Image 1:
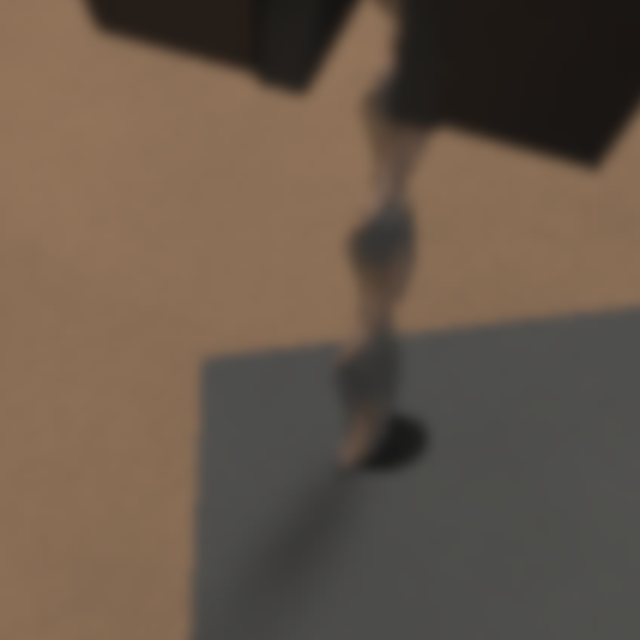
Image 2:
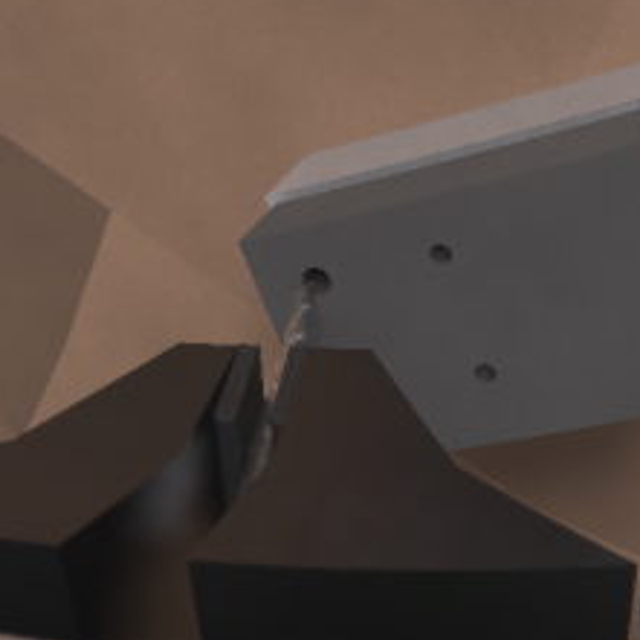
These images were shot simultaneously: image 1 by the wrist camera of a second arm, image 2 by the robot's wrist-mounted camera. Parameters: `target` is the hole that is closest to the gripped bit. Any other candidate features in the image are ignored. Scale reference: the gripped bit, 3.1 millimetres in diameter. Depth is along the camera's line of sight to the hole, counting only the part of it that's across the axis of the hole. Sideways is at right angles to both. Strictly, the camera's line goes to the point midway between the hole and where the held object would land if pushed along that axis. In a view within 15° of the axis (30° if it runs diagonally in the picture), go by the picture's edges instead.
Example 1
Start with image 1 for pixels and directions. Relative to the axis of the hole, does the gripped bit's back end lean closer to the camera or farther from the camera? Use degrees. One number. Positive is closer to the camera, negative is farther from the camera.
+5
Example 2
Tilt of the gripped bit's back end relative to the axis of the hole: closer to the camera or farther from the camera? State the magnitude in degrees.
closer, 5 degrees
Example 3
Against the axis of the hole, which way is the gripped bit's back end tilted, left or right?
right
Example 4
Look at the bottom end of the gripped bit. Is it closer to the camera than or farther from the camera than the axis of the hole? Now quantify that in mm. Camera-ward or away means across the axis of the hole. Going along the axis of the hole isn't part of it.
closer, 0.9 mm
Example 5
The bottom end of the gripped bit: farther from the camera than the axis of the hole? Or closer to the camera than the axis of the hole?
closer
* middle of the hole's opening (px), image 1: (386, 442)
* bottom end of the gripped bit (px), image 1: (356, 455)
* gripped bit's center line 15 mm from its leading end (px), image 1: (384, 214)
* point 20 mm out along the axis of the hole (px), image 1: (319, 101)
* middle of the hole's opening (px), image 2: (316, 281)
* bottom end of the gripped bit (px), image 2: (309, 291)
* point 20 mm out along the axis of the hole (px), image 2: (256, 358)
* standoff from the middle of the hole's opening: 0.3 mm
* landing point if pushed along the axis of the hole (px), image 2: (310, 290)
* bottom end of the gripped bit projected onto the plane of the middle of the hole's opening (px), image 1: (358, 461)
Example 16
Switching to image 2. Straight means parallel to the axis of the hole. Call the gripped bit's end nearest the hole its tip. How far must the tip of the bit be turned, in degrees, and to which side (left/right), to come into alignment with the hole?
10 degrees, right
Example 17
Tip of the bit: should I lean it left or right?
Right.
